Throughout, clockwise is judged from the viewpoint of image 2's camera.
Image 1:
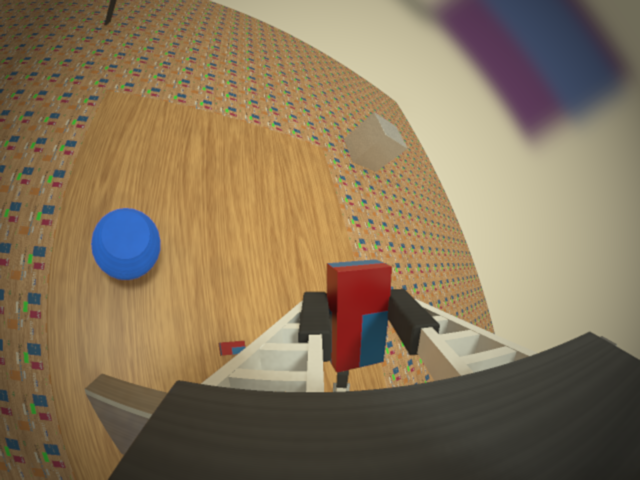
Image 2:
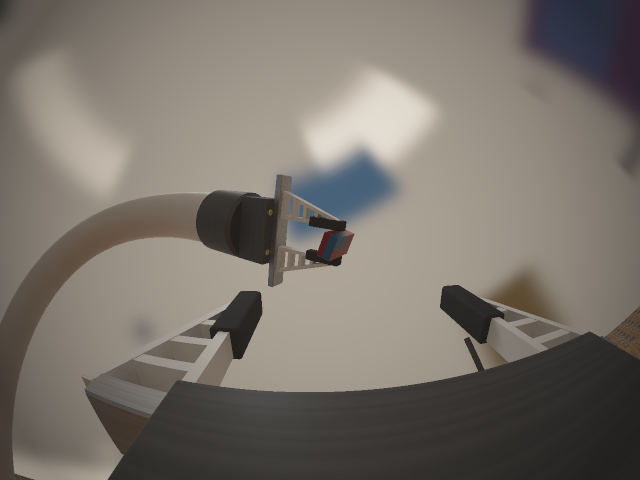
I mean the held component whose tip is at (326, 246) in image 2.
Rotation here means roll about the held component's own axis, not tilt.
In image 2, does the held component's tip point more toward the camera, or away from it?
Toward
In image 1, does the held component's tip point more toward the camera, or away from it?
Away
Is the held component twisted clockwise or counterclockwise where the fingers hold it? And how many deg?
Clockwise, 15°
